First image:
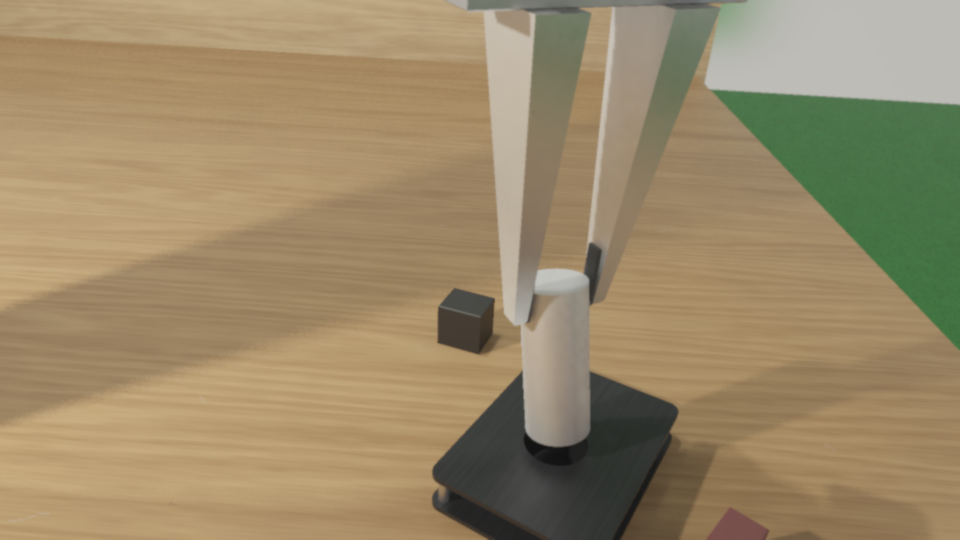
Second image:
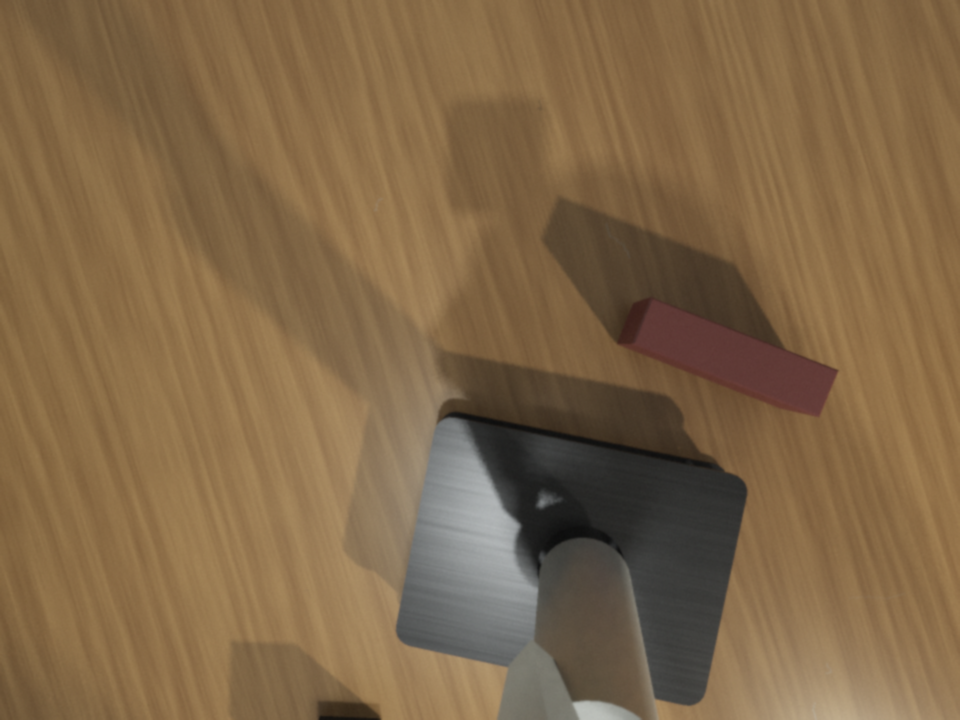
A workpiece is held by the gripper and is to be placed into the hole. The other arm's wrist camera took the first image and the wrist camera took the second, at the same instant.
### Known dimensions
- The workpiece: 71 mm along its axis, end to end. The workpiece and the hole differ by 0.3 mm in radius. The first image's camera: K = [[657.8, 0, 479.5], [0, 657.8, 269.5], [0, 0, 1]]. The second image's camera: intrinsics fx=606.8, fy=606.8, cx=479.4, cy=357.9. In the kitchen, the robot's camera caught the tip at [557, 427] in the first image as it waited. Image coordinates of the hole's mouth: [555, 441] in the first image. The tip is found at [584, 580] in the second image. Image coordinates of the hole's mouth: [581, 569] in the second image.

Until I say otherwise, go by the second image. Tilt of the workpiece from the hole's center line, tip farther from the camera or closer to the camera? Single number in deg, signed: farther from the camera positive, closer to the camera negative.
-7
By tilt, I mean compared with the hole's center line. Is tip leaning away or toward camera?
toward
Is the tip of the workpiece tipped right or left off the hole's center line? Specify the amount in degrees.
8 degrees right
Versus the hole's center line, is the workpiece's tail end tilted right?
no
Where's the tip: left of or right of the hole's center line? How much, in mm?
0.2 mm left
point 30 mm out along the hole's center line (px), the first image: [562, 390]
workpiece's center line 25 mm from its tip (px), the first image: [556, 378]
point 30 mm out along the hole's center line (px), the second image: [595, 608]
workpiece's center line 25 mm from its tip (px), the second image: [587, 627]
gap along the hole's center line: 8.8 mm
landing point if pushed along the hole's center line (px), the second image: [580, 569]
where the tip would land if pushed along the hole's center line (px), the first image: [555, 441]
